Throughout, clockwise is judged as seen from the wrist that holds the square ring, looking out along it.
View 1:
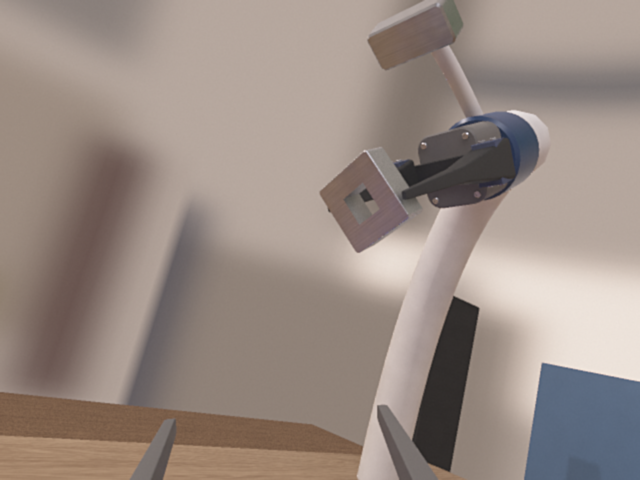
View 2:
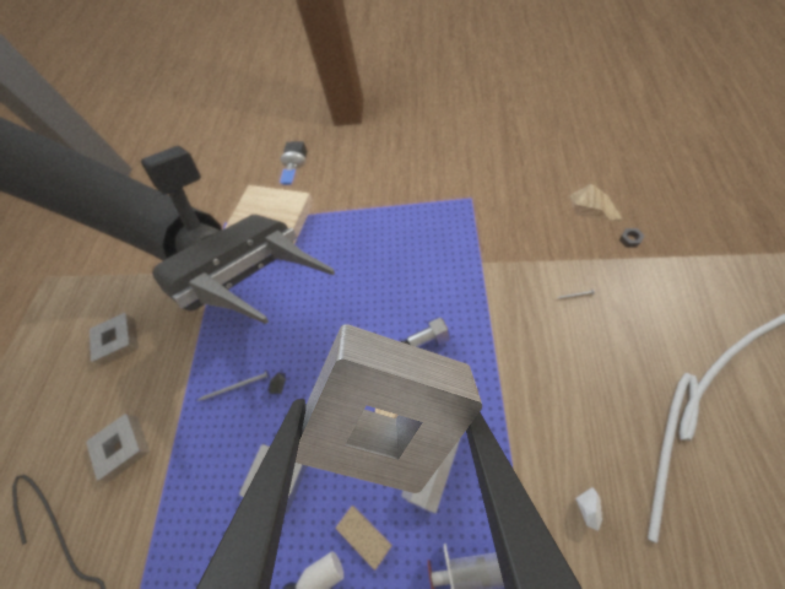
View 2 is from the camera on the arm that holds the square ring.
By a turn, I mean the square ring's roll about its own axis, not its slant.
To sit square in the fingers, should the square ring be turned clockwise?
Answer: no
